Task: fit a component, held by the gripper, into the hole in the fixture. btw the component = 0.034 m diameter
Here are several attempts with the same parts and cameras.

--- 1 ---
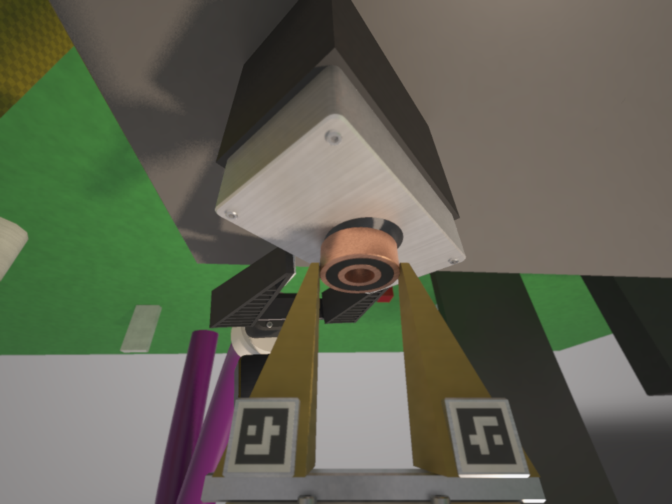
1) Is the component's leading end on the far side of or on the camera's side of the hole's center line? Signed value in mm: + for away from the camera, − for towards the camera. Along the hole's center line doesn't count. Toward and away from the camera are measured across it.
+3
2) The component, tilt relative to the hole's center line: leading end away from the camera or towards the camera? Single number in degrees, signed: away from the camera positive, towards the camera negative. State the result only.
+1
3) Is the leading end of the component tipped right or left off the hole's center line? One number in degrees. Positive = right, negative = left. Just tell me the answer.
+2
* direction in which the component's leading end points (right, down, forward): [0.00, -0.83, 0.55]

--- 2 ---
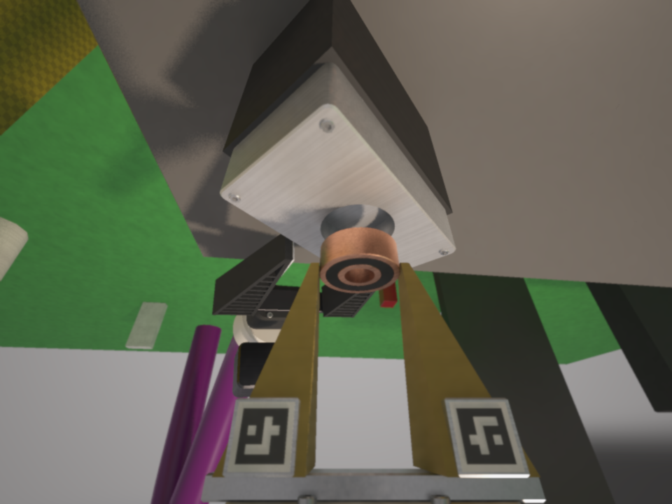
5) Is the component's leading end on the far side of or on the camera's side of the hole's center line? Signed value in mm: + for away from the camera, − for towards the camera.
0
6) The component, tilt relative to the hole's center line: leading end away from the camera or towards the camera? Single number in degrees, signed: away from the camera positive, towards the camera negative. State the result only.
0
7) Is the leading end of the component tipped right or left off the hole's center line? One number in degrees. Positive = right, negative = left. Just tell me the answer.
0
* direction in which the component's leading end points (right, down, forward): [0.00, -0.83, 0.55]

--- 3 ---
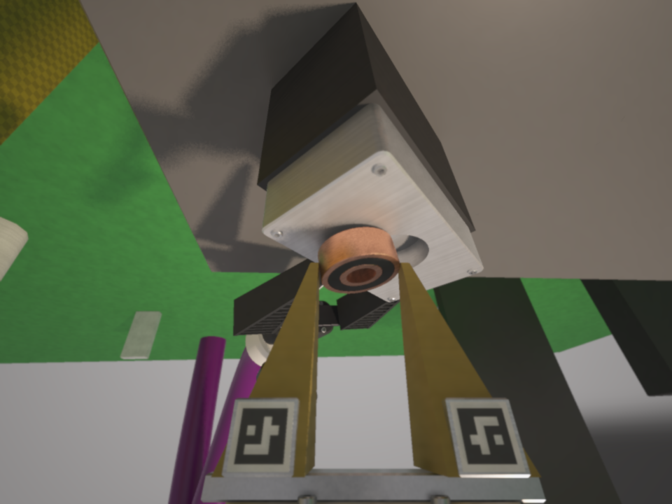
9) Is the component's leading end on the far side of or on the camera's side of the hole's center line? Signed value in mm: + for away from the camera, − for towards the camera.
-12
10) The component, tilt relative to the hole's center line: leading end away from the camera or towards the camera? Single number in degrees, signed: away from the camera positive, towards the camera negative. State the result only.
-2
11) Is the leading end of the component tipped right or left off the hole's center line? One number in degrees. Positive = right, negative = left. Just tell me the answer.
-6
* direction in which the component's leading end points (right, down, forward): [-0.16, -0.83, 0.53]

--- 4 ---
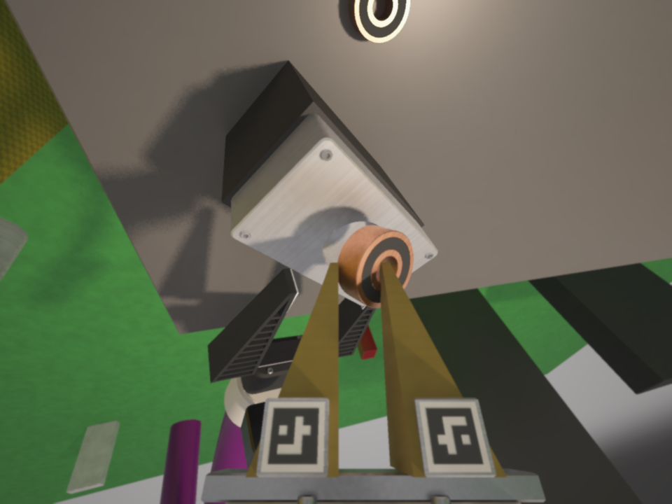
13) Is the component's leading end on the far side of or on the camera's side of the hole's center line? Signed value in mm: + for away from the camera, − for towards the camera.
-10
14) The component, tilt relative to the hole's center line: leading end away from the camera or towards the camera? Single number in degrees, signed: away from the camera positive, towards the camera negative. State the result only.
+13
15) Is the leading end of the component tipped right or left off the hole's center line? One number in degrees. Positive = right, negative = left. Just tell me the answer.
-30
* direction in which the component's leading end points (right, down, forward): [-0.60, -0.25, 0.76]

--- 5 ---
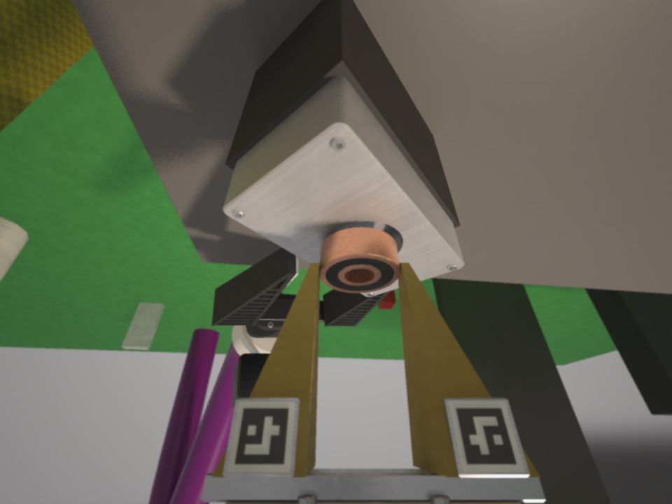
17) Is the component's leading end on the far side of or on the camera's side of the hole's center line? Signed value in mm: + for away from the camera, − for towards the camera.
-1
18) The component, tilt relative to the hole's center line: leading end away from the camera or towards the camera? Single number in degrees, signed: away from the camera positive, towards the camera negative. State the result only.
0
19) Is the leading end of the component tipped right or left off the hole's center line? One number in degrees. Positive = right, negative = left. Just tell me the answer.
0
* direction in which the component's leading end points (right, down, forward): [0.00, -0.83, 0.55]
